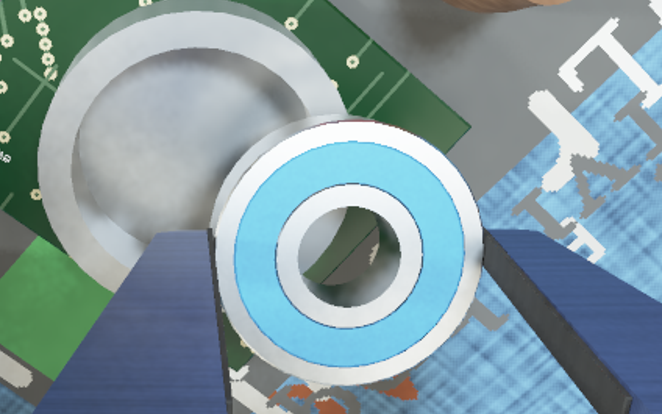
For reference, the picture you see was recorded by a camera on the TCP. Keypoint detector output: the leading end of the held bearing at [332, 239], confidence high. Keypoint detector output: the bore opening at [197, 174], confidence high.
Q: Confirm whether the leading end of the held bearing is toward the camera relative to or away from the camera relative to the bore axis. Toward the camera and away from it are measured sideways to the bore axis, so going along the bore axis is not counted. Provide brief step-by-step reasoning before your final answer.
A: Leading end at [332, 239], bore at [197, 174]
Gap along the axis ≈ 5.1 mm
Pushed straight in, it lands at [327, 226]
Its miss has a component of 85.6 px away from the camera
Scale that way ≈ 6.06 px/mm
Offset = 85.6 / 6.06 = 14.1 mm
Answer: away
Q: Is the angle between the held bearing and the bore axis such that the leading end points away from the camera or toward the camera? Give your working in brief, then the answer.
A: Leading end at [332, 239]
10 mm back along its center line: [345, 253]
If it were straight, that would be at [344, 267]
The difference has a component of 13.1 px toward the camera
At about 6.39 px/mm, that's 13.1 / 6.39 = 2.1 mm
Its back end leans asin(2.1 / 10) = 12° that way, so its leading end points away from the camera
Answer: away
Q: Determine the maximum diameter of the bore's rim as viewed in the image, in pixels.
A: 250 px
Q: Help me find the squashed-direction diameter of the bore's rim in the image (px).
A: 237 px
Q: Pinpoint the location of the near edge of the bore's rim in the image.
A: [160, 53]
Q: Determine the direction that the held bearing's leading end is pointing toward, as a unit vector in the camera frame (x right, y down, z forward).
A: [-0.02, -0.21, 0.98]
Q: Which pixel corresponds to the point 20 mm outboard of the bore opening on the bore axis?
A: [201, 224]
